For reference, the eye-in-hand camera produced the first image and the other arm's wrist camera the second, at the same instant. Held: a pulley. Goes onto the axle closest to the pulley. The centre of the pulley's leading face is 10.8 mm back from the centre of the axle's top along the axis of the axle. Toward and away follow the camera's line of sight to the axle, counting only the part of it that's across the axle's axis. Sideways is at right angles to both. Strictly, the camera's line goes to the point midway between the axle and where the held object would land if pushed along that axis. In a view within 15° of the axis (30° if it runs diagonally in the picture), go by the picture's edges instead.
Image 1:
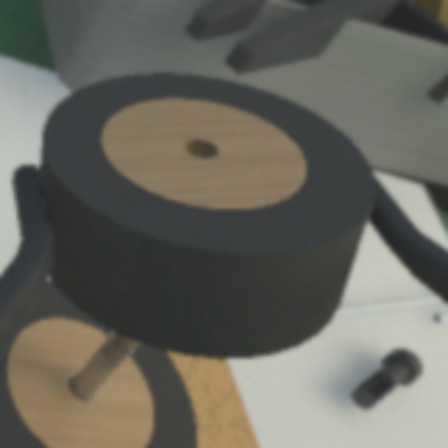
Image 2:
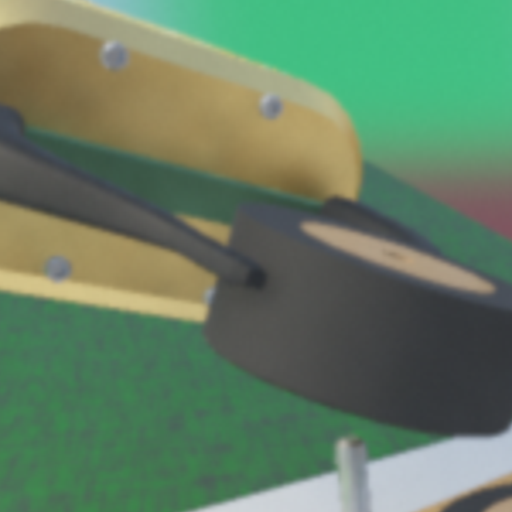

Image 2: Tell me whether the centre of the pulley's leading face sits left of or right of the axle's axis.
right
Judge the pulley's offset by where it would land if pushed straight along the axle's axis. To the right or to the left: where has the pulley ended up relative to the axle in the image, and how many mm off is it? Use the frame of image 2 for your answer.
To the right, 2.4 mm
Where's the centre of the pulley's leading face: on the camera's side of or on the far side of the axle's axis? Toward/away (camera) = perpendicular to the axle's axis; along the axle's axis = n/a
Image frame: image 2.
camera's side
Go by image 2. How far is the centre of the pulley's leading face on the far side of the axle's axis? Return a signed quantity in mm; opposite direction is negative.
-3.7
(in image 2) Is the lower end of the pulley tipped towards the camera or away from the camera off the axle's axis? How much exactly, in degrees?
0.9° towards
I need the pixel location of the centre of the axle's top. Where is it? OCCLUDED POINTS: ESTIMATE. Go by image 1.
[155, 304]
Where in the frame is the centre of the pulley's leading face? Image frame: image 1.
[181, 249]
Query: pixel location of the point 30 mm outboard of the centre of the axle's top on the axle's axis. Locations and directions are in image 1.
[247, 199]
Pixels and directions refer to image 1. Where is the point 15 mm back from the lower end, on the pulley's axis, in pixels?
[195, 179]
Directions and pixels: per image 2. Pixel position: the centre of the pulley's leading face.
[360, 380]
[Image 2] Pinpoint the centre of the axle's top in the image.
[350, 438]
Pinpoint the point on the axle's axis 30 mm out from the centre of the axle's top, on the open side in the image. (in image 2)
[335, 260]
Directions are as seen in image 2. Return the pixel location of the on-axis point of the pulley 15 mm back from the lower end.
[388, 293]
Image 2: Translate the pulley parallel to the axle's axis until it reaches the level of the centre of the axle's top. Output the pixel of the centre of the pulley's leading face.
[365, 443]
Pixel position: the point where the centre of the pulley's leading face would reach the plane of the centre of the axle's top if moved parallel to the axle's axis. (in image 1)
[151, 283]
